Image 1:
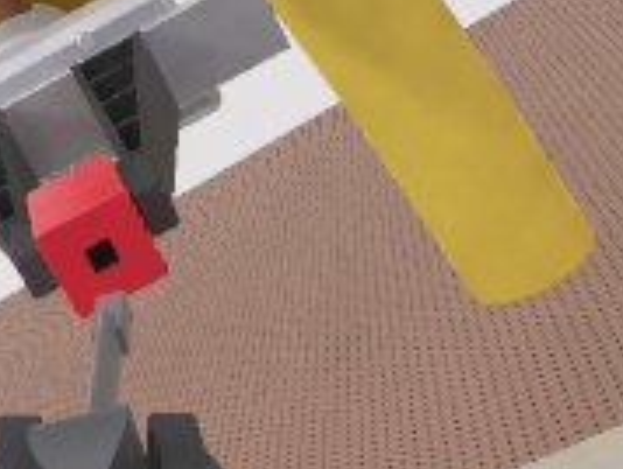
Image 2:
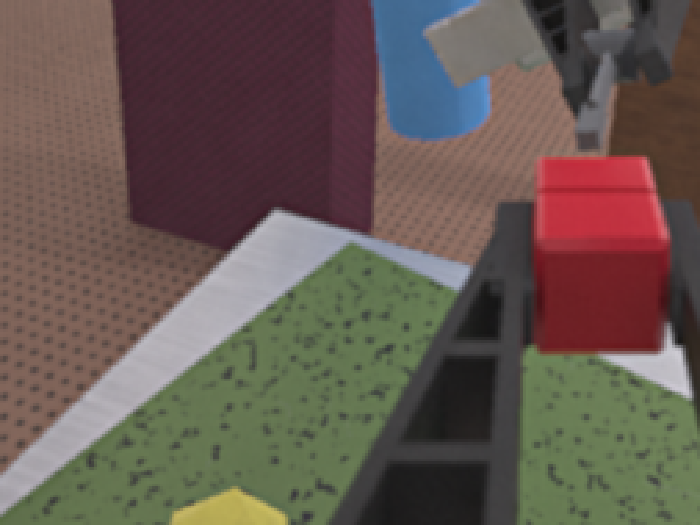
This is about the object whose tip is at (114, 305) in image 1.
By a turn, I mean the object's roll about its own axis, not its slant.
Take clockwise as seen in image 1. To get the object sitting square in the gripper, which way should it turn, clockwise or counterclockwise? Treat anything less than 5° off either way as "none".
clockwise

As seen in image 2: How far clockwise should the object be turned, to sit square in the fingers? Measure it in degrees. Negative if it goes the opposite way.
-18

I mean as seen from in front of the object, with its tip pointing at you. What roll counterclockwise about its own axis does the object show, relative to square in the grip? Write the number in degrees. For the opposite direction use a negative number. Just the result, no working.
-18
